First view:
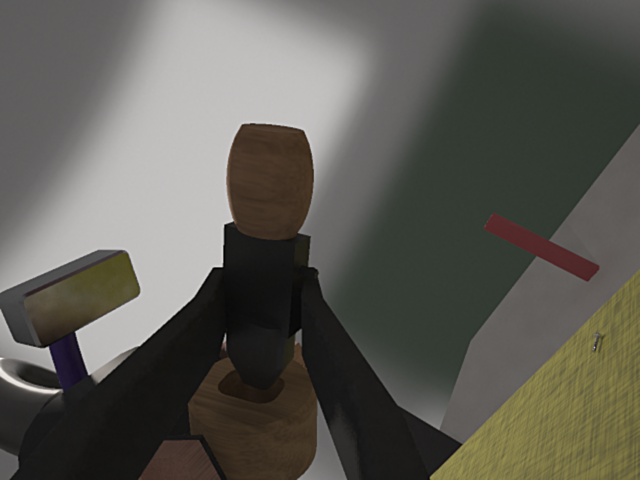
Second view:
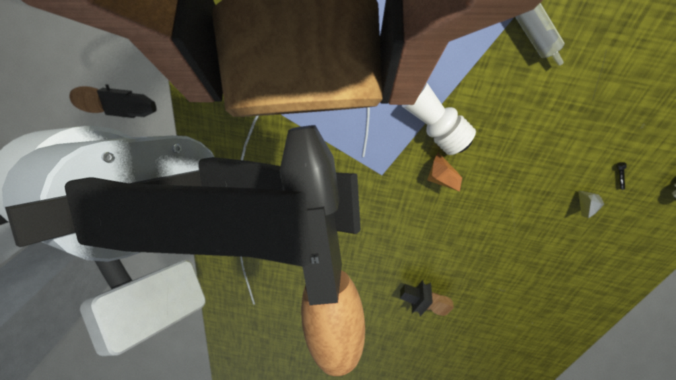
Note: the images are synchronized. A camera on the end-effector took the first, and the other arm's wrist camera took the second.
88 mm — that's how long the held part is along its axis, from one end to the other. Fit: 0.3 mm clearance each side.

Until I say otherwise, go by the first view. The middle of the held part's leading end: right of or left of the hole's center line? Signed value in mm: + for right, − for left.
+2.5
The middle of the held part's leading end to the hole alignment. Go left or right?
Left
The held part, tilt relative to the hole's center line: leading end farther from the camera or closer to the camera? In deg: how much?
1° closer
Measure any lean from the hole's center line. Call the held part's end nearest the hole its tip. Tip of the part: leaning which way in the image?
Left
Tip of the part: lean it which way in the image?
Right
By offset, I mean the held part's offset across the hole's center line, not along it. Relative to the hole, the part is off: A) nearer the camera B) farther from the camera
A
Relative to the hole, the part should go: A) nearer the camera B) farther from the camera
B
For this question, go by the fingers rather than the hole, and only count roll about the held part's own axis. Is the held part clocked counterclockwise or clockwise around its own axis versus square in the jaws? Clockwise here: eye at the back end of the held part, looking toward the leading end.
Clockwise
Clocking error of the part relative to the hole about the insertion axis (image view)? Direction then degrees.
CW 7 deg
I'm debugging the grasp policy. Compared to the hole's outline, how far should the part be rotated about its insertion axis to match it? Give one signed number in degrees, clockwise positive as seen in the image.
-7°
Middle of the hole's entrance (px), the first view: (251, 385)
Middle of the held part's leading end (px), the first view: (258, 381)
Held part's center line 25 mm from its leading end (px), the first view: (261, 317)
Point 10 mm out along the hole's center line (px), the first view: (250, 361)
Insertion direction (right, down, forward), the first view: [-0.01, 0.94, 0.35]
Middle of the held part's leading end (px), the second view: (302, 127)
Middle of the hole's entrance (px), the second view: (304, 111)
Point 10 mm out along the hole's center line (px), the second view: (307, 144)
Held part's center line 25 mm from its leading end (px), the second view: (314, 201)
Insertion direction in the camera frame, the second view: [-0.07, -0.97, -0.21]
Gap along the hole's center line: 4.8 mm
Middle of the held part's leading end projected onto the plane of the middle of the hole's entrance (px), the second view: (300, 112)
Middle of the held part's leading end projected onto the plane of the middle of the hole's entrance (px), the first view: (258, 392)
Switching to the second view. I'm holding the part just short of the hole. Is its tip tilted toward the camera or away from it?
Toward the camera.
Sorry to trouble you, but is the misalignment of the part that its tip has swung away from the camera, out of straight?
No
